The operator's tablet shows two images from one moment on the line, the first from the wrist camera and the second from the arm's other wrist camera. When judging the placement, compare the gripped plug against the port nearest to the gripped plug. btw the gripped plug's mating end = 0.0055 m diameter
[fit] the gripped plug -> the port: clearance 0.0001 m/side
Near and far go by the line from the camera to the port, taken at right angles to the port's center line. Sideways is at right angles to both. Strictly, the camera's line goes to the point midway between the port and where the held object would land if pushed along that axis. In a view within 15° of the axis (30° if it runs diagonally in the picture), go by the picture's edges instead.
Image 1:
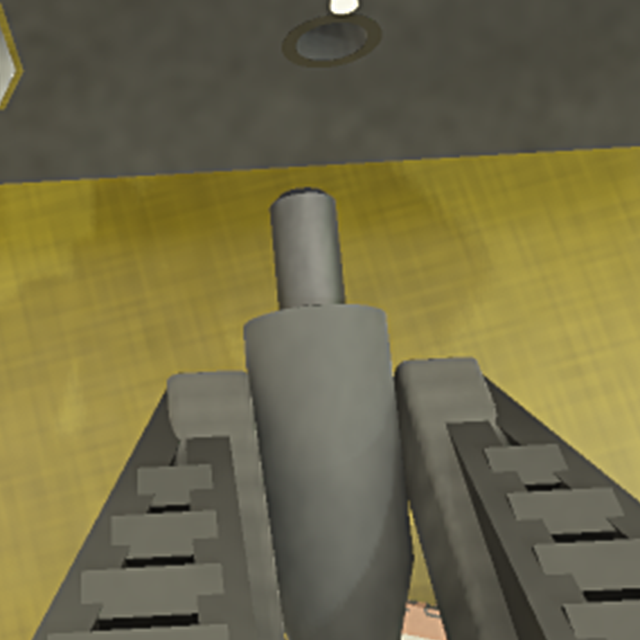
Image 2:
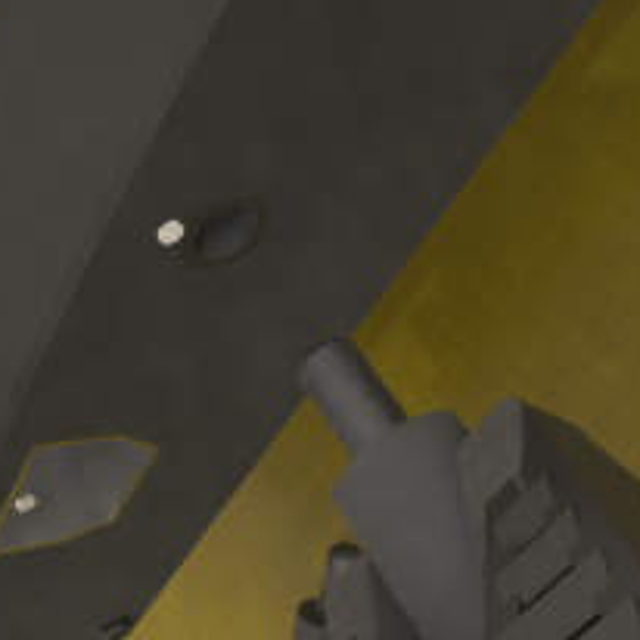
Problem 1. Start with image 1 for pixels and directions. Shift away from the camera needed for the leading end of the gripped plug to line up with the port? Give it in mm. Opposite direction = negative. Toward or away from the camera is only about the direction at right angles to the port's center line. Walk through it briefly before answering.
Image 1: tip at (301, 196), port at (331, 41)
Image 2: tip at (321, 355), port at (224, 233)
Let g be the gap along the axis, d the offset away from image 1's camera, and s the offset to the right in image 1
s ≈ -3.8 mm
In image 1 it looks 12.0 mm out along the axis: 0.87 g + 0.5 d + 0.01 s = 12.0
In image 2 it looks 0.6 mm across the axis (right is positive): 0.73 d + 0.69 s = 0.6
Solving: g = 11.3 mm, d = 4.4 mm
Answer: -4.4

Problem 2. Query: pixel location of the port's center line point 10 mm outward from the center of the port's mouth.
(344, 154)

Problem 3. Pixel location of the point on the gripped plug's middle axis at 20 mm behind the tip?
(324, 433)

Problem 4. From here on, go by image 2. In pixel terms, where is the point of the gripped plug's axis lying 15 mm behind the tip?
(424, 500)

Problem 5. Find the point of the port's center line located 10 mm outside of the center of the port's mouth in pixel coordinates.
(286, 319)

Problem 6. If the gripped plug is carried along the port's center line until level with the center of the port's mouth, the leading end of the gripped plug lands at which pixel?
(253, 261)

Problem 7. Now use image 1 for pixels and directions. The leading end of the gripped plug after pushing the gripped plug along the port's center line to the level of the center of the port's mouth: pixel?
(289, 74)
